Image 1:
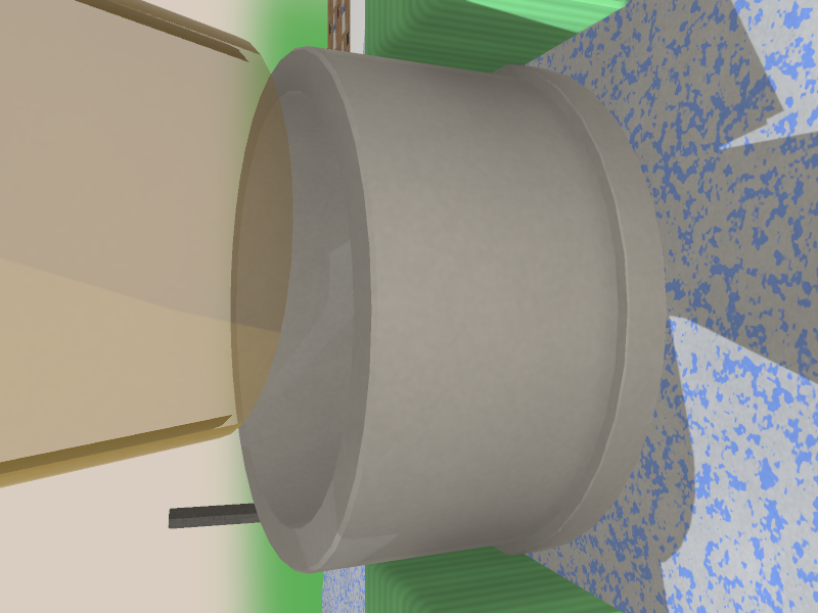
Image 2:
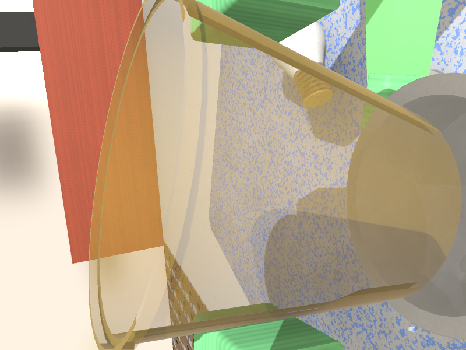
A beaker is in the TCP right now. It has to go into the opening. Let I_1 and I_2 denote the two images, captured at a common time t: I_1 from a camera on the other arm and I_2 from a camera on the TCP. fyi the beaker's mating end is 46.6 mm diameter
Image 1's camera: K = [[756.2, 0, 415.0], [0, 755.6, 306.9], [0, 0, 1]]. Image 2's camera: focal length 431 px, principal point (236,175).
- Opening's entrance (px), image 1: (279,309)
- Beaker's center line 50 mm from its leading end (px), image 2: (185,173)
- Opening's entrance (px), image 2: (427,204)
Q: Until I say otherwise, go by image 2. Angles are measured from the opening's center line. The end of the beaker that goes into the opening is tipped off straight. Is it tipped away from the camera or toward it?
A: away
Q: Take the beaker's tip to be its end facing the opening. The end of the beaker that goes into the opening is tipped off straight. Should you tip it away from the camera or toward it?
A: toward
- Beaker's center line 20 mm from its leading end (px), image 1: (20,227)
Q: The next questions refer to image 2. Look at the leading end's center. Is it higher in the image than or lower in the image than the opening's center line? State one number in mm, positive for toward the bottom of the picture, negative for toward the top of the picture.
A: -0.7
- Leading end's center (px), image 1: (209,239)
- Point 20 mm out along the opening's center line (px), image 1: (99,309)
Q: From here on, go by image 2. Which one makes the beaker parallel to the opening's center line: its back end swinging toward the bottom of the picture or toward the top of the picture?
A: Down
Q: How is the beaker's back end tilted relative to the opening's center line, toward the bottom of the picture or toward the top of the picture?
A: Up
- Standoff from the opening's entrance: 7.8 mm
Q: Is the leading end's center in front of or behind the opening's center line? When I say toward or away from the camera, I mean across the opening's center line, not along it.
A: Behind
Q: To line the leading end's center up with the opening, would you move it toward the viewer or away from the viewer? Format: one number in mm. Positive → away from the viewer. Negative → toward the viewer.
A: -8.6
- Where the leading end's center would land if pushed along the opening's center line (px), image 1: (274,242)
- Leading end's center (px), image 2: (375,203)
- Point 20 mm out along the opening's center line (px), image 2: (360,207)
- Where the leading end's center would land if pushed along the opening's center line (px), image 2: (399,202)
